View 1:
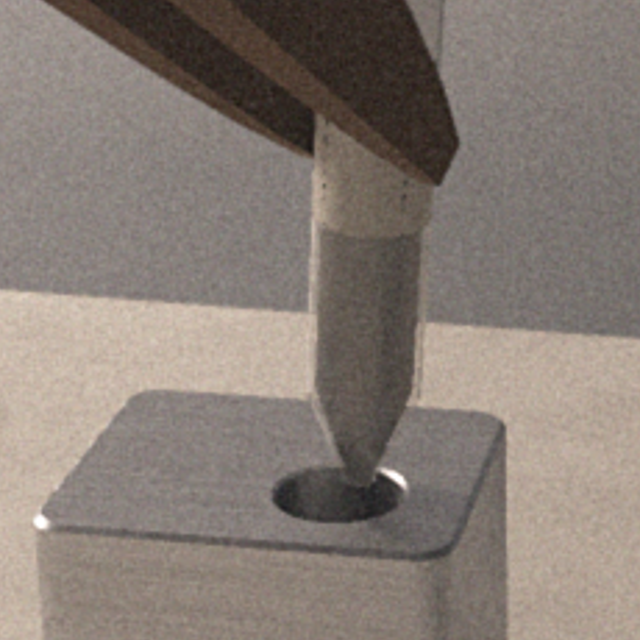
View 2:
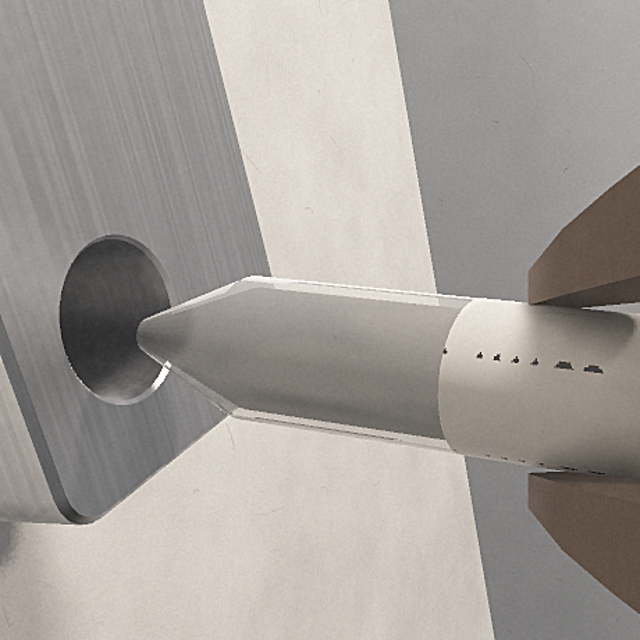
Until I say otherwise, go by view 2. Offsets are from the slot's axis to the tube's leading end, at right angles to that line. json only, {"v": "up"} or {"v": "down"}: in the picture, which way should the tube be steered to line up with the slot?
{"v": "up"}
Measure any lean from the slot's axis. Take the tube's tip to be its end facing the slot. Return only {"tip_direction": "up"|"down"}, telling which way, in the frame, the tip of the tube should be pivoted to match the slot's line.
{"tip_direction": "down"}
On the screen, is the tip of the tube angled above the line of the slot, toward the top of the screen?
Yes
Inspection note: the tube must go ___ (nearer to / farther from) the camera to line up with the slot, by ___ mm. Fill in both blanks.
Nearer to, 3.6 mm
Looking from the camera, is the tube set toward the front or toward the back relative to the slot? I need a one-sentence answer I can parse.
It is set toward the back.
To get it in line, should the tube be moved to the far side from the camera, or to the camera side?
To the camera side, 3.6 mm.
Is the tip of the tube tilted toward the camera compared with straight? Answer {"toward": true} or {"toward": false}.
{"toward": false}
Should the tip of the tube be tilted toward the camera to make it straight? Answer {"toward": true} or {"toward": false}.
{"toward": true}
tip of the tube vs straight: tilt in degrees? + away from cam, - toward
+3°
